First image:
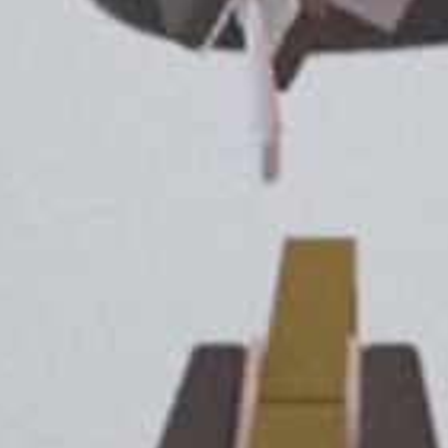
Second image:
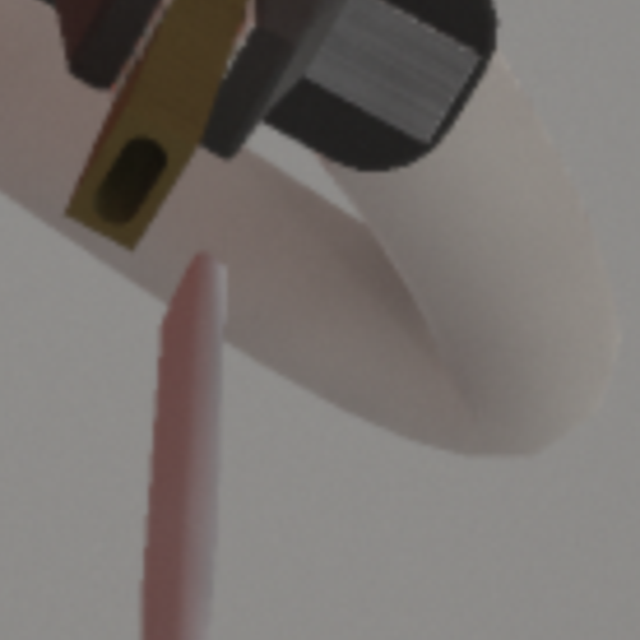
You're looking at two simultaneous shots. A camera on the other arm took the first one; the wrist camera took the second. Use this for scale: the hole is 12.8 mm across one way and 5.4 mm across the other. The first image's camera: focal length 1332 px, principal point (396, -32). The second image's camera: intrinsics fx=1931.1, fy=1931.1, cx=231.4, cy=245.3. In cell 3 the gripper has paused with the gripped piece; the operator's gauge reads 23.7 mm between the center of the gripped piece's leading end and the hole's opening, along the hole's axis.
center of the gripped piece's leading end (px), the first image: (269, 161)
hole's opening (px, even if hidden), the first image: (321, 295)
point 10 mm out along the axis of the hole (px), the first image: (325, 258)
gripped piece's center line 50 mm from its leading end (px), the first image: (255, 44)
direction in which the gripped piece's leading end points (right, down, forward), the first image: [0.14, 0.29, -0.95]
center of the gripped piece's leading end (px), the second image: (194, 276)
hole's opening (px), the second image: (129, 181)
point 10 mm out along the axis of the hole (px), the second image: (112, 226)
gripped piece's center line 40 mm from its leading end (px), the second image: (180, 546)
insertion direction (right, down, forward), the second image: [0.15, -0.52, 0.84]
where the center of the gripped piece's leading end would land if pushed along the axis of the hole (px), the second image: (228, 164)
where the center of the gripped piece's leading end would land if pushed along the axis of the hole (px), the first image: (252, 236)
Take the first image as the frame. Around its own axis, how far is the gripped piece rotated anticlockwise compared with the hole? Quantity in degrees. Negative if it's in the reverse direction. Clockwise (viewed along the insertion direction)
+3.3
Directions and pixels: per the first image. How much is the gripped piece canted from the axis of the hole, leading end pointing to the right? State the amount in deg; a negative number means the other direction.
+8.3
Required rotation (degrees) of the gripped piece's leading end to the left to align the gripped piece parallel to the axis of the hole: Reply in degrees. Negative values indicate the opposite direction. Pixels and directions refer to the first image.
+8.3
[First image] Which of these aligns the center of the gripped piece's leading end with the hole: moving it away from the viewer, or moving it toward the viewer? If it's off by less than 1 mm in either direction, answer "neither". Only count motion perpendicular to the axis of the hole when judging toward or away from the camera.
away
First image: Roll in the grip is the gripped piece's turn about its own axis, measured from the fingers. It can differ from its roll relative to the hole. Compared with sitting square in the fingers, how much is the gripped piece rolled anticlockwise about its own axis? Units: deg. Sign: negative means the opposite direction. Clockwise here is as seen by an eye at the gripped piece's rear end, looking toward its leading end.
-26.1
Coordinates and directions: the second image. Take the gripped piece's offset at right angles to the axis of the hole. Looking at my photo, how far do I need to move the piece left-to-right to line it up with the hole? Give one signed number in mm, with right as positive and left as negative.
-10 mm
